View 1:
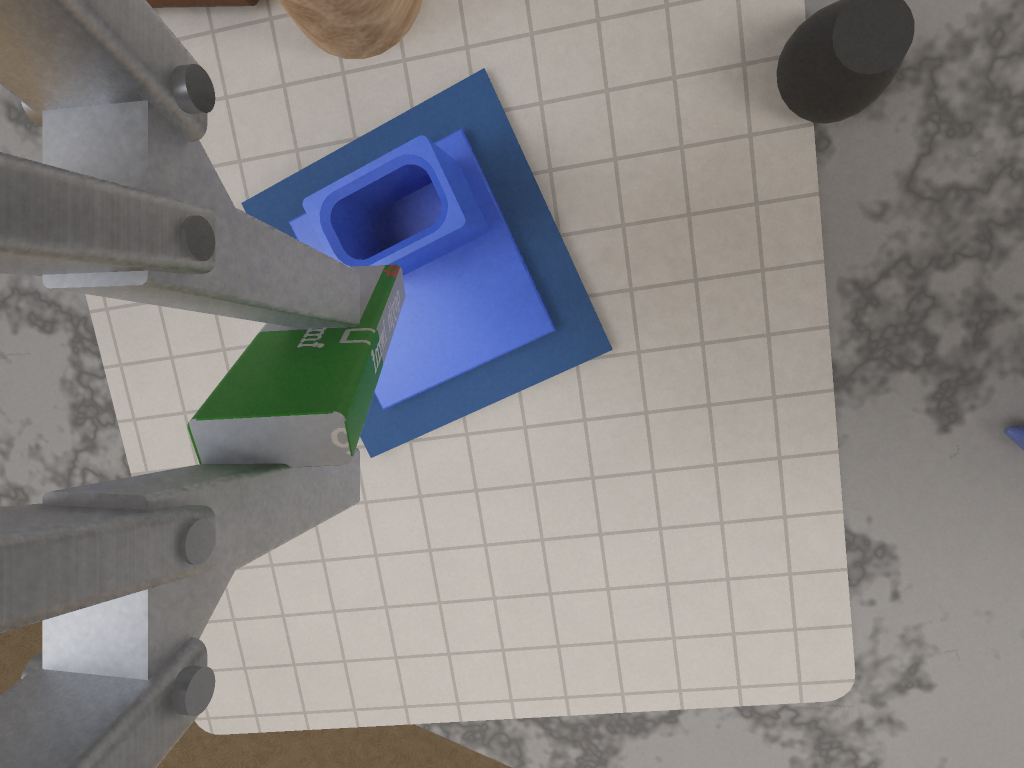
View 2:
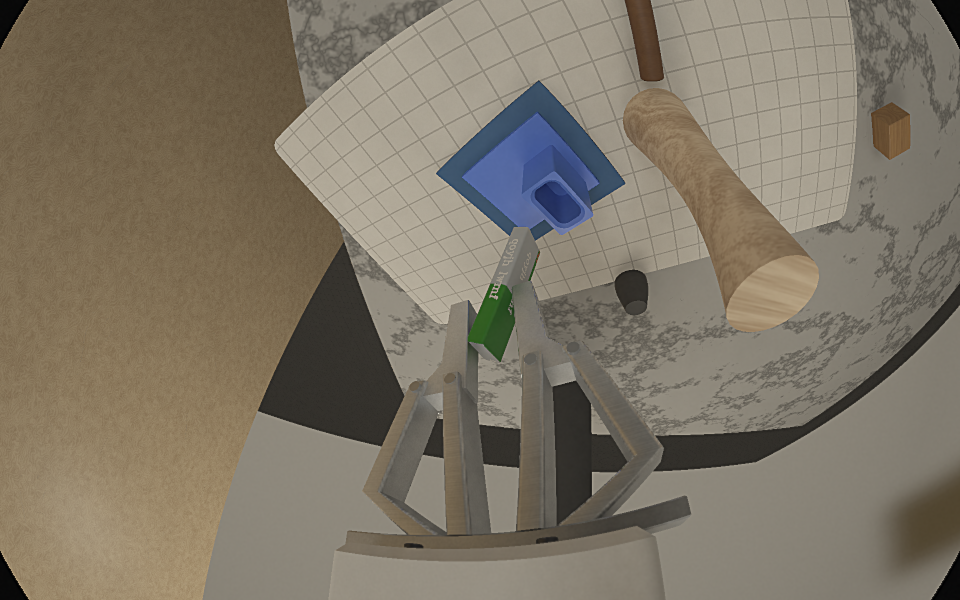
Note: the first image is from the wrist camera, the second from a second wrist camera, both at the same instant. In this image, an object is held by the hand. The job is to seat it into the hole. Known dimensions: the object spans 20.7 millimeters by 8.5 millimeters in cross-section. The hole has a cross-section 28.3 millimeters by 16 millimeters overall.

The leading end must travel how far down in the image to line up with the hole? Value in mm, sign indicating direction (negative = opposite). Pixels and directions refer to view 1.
-17.1
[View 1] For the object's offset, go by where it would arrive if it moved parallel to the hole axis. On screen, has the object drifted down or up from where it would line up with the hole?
Down
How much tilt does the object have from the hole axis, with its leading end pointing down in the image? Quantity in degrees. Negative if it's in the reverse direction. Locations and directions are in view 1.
-17.2
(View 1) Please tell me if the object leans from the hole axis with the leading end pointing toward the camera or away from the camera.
Away
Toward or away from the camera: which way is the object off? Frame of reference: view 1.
Toward the camera
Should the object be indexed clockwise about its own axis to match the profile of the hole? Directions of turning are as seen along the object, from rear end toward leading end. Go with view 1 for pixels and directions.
No
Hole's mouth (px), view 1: (382, 212)
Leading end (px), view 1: (356, 285)
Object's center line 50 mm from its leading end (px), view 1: (294, 399)
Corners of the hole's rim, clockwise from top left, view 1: (320, 208), (418, 155), (447, 216), (349, 266)
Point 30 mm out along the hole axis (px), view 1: (336, 199)
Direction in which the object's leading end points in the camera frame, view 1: [-0.03, -0.47, 0.88]
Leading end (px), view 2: (527, 240)
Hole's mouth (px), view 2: (558, 205)
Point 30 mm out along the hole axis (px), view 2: (561, 239)
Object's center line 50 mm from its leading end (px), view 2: (493, 328)
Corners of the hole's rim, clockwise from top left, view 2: (530, 196), (553, 179), (585, 214), (562, 228)
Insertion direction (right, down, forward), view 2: [0.13, -0.76, 0.64]
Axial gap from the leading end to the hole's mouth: 24.3 mm
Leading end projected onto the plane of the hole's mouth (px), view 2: (528, 213)
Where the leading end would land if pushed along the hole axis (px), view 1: (390, 282)
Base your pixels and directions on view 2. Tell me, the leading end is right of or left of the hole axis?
Left
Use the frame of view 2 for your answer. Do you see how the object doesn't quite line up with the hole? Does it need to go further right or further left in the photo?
It needs to go further right.
